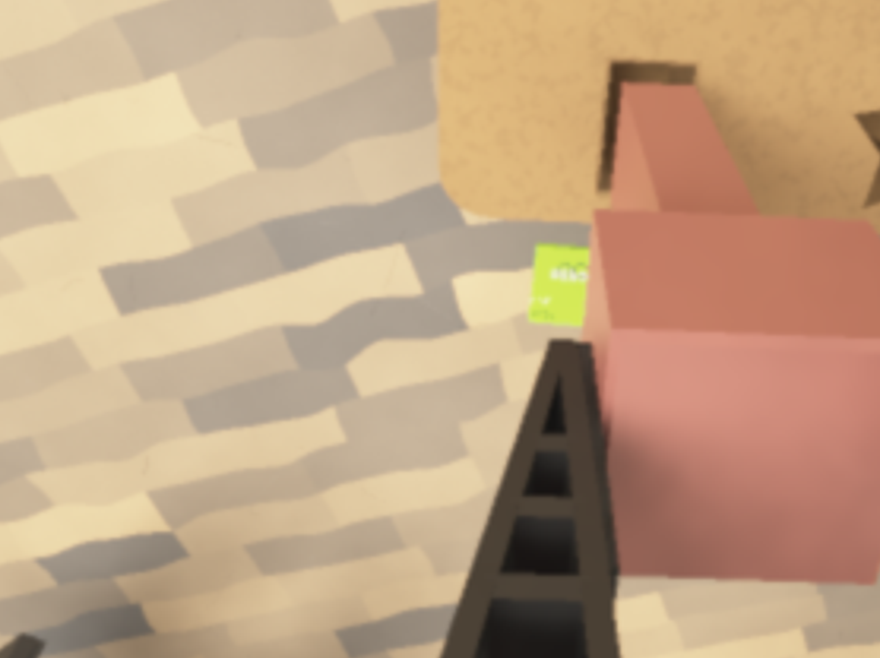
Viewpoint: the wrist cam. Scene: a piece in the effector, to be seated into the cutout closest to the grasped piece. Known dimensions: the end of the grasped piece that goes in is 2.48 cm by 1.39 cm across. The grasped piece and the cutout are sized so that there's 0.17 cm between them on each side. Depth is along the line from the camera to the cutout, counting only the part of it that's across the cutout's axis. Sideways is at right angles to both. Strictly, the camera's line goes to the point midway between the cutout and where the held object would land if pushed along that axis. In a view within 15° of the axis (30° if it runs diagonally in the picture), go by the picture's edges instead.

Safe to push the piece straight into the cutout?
Yes. It's lined up and straight, so push it straight in.
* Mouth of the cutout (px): (646, 131)
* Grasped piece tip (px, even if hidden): (651, 144)
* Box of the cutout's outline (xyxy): [598, 62, 697, 196]
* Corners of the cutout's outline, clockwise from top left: (610, 62), (697, 66), (679, 196), (598, 192)
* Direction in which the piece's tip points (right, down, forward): [0.00, -0.50, 0.87]
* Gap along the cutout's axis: 8 mm
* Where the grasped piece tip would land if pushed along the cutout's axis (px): (646, 130)
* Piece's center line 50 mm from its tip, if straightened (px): (690, 268)
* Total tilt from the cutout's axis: 0 deg
